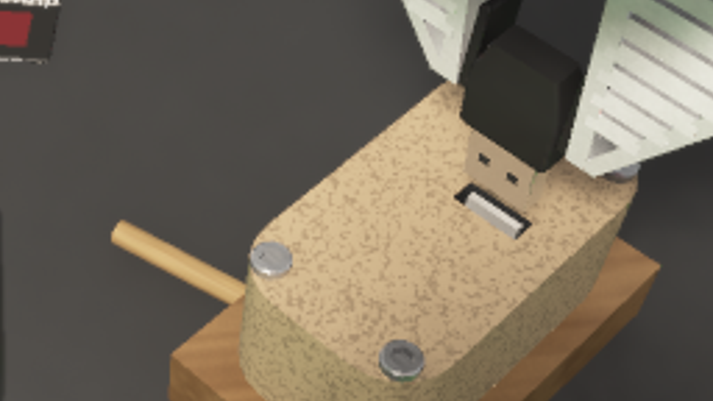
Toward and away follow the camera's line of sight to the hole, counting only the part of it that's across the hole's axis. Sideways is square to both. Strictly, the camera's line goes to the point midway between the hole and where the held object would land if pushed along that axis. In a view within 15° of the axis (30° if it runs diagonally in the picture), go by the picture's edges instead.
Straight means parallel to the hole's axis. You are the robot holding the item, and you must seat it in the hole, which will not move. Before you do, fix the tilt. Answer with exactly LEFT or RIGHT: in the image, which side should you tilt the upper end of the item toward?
RIGHT
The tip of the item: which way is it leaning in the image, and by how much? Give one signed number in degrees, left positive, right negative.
-2°
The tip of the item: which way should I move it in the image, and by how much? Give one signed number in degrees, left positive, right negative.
2°
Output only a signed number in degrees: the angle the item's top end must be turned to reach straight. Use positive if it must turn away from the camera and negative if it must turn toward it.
2
